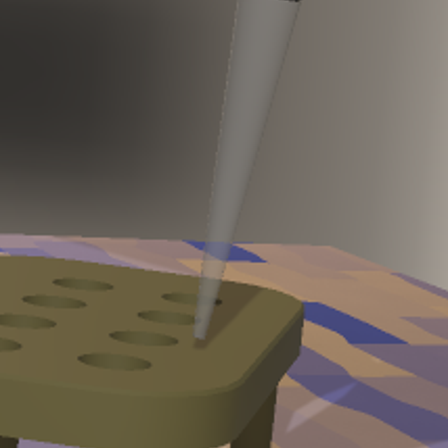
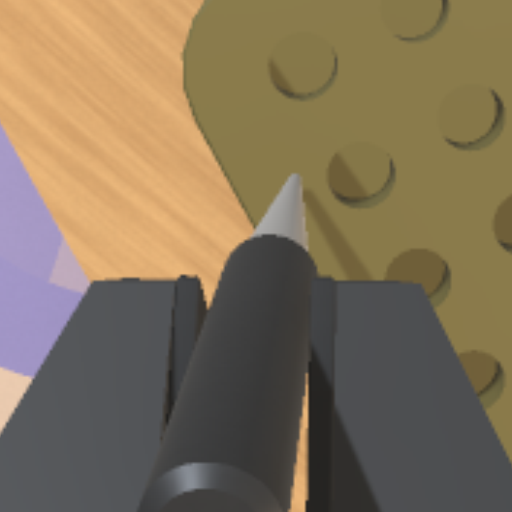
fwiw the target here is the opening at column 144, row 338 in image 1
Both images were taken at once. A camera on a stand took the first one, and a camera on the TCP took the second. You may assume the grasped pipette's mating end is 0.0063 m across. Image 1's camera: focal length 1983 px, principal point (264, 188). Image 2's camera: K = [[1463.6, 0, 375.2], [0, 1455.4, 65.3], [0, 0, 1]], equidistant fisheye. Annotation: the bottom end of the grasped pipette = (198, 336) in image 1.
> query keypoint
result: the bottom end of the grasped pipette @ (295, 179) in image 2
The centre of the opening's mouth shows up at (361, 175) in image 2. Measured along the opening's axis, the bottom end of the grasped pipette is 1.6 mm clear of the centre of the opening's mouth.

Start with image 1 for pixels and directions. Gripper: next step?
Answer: Tilt the grasped pipette's tail end 5 degrees left, pivoting on its tip. Shift the grasped pipette 5.6 mm left and 4.3 mm to the far side. Then guide it straight in.
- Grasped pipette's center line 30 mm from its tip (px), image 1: (258, 48)
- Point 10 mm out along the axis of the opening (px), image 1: (153, 243)
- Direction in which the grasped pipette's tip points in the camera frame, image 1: [-0.20, 0.97, 0.13]
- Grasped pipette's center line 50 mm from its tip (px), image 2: (257, 336)
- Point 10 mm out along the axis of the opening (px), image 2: (369, 193)
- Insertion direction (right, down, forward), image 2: [-0.09, -0.10, 0.99]
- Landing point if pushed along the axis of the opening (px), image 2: (294, 176)
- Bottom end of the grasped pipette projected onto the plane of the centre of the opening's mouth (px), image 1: (197, 352)
